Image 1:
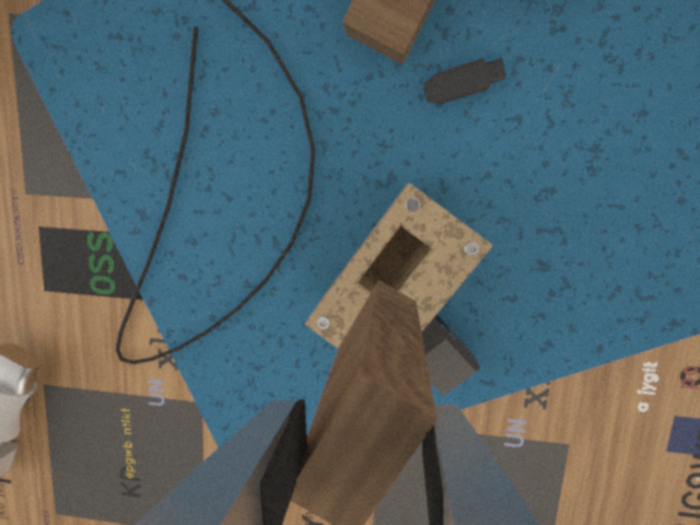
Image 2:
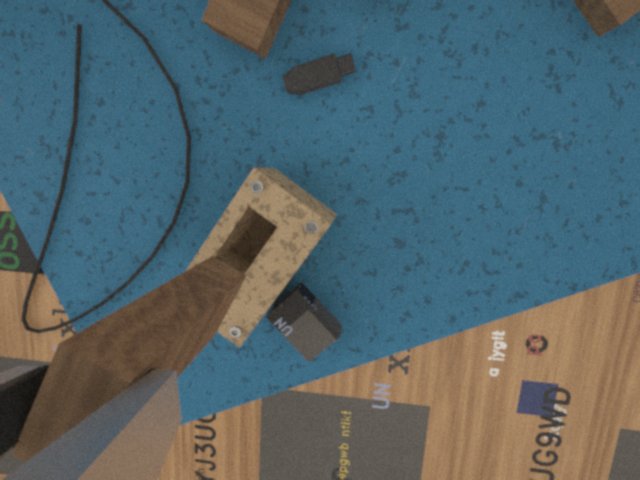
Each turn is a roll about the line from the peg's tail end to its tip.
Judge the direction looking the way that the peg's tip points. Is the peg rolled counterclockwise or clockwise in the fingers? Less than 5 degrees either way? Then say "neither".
Clockwise

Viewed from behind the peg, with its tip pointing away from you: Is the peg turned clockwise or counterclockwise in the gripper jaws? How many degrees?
31 degrees clockwise

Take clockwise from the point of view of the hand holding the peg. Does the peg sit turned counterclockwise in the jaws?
No

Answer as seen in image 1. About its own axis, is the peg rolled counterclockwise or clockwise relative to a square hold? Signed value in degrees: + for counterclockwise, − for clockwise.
-31

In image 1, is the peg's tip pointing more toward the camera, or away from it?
Away
